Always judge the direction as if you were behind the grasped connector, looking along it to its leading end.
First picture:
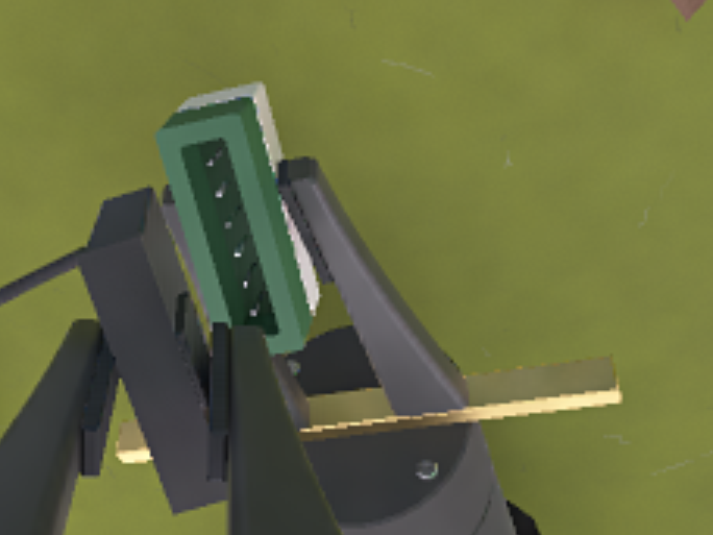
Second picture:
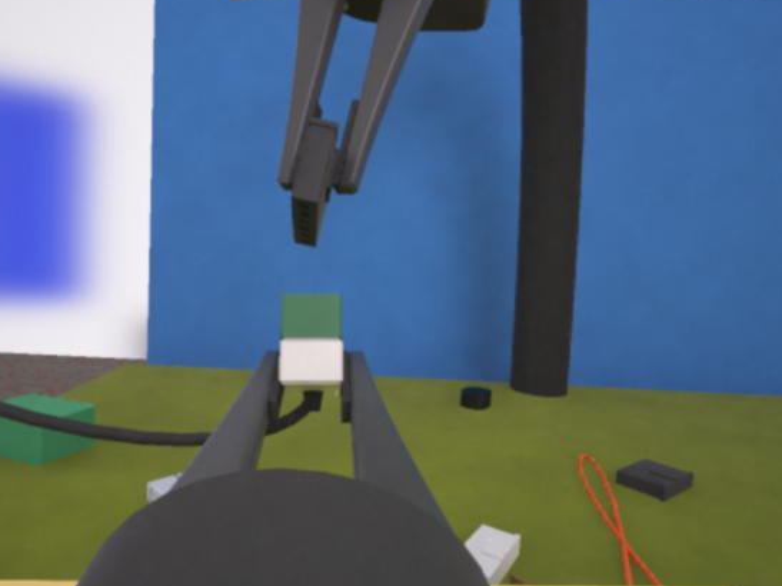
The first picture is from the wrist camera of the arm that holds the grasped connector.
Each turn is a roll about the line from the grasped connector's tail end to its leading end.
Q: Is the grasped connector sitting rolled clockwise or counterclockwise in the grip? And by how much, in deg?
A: counterclockwise, 20 deg
